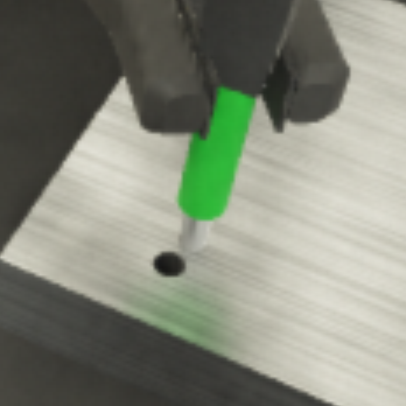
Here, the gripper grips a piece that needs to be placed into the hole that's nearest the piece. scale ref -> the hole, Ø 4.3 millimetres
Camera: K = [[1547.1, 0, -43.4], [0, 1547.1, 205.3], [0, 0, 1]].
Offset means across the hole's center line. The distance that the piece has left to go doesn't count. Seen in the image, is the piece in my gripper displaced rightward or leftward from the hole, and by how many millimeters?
Rightward, 2 mm
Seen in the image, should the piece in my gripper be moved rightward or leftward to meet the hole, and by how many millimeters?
Leftward, 2 mm
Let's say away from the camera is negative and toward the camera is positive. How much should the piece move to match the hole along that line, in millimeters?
+5 mm
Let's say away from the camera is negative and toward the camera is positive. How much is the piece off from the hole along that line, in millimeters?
-5 mm
